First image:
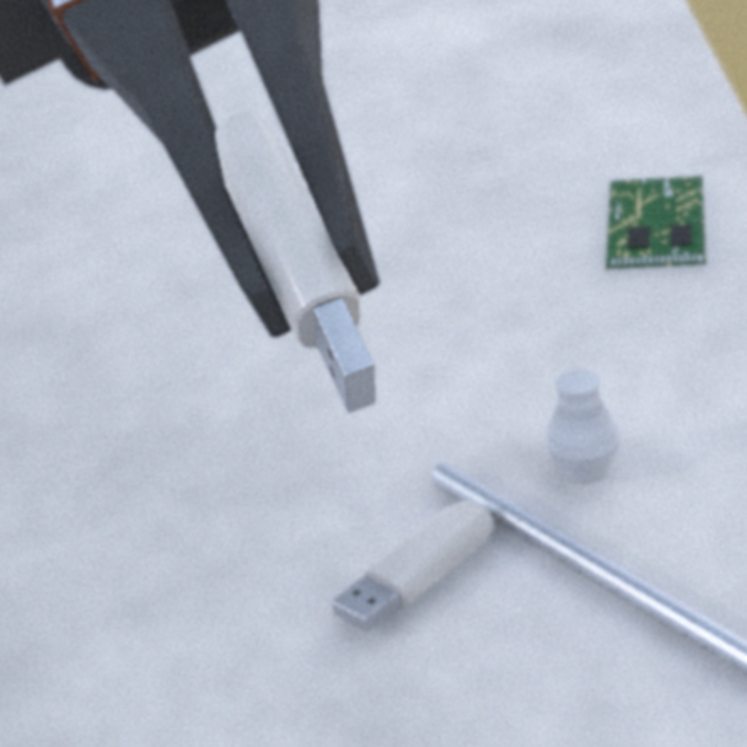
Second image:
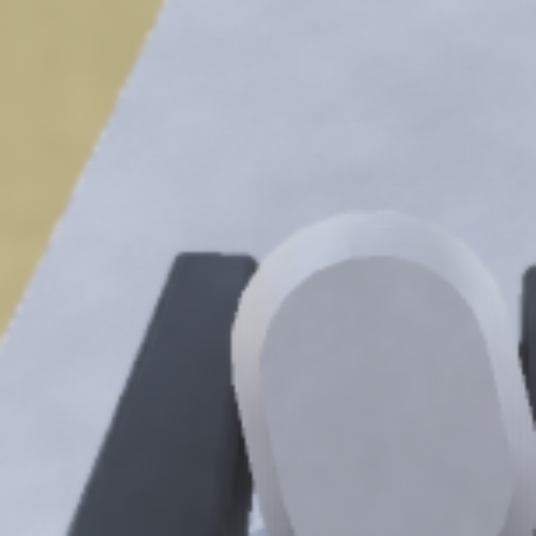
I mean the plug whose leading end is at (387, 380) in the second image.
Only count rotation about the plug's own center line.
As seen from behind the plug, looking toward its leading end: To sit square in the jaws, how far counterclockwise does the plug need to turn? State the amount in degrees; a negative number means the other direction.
-14
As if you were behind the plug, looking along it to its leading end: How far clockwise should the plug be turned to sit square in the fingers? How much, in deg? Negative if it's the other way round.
+14
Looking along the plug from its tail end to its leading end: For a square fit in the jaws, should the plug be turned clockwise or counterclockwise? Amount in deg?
Clockwise, 14 degrees
